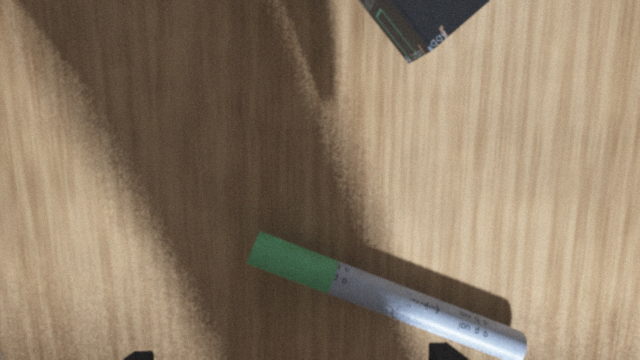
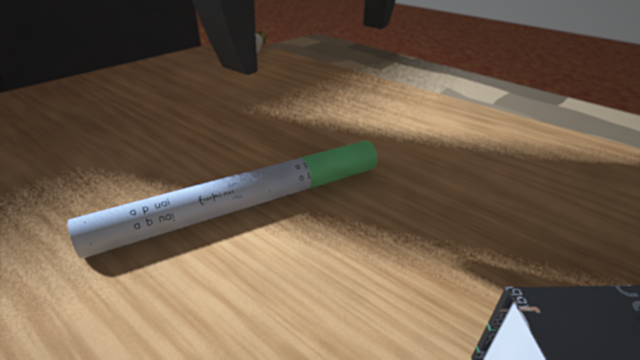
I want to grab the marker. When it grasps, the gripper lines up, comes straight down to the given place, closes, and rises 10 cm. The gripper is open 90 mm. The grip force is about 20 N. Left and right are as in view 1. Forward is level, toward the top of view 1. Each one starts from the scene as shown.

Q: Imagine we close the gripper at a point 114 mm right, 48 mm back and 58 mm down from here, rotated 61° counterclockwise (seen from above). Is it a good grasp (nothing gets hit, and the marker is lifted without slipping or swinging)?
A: No

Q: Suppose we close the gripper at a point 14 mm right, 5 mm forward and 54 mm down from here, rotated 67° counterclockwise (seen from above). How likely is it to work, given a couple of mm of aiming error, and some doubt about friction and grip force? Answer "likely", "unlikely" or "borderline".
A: unlikely

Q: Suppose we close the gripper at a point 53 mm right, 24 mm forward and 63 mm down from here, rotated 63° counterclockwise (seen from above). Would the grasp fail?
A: No.

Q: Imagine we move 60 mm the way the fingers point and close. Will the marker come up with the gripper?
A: No

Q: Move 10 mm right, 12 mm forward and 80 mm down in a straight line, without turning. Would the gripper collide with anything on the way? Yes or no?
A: Yes

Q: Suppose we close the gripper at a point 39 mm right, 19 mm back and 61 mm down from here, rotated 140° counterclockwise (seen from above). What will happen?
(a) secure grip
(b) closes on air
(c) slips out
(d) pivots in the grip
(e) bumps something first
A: e

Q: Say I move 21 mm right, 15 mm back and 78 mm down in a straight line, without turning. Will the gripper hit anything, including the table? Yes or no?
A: Yes

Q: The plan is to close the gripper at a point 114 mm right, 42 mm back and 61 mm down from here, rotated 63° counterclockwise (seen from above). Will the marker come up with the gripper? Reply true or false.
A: false
